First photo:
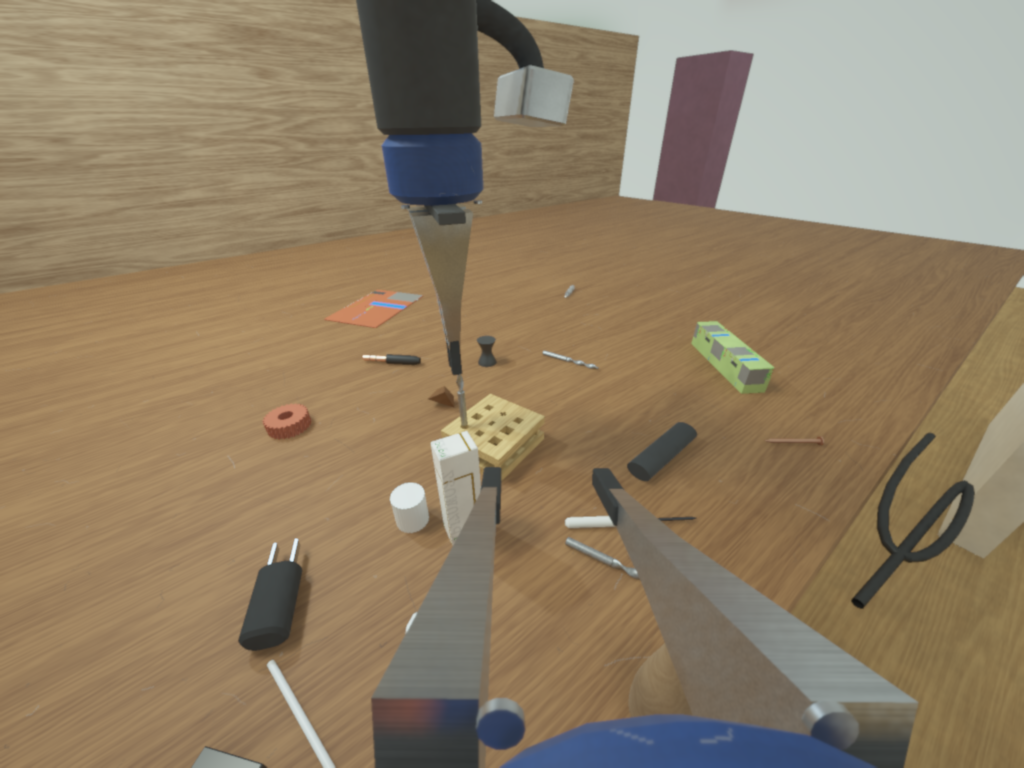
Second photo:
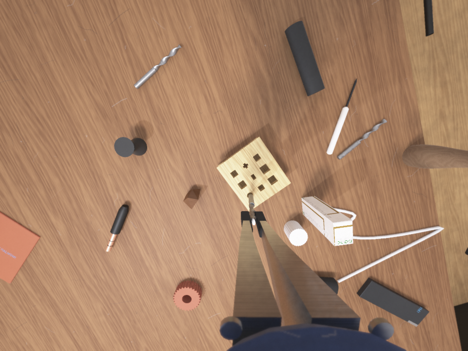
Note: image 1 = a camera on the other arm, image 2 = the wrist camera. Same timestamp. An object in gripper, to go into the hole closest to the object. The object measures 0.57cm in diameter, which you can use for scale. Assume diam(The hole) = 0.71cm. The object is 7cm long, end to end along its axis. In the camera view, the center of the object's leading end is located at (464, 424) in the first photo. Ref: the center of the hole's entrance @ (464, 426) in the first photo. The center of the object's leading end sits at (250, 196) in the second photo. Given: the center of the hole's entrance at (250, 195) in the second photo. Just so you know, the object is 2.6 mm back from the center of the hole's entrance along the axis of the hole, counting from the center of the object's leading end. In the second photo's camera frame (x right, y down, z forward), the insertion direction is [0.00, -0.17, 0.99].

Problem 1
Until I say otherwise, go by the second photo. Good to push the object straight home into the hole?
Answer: Not yet. Swing the object's back end 4 degrees to the right, pivoting on its leading end. Then push it straight in.

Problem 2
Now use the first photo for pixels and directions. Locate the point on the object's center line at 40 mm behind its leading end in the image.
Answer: (459, 381)

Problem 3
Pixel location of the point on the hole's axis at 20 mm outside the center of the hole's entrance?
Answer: (462, 406)

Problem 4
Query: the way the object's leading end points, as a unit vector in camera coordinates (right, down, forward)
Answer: [0.04, 0.86, 0.50]

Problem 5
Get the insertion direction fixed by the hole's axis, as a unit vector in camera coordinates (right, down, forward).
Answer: [0.02, 0.83, 0.55]

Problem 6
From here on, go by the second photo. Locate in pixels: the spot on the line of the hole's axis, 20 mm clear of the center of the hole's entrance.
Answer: (251, 200)

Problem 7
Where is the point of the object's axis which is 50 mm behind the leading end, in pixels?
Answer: (252, 212)

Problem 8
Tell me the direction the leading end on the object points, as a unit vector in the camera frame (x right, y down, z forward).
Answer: [0.06, -0.17, 0.98]

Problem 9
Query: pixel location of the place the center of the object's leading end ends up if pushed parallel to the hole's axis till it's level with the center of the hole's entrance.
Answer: (250, 195)

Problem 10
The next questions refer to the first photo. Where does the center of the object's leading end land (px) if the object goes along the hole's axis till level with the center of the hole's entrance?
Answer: (464, 426)
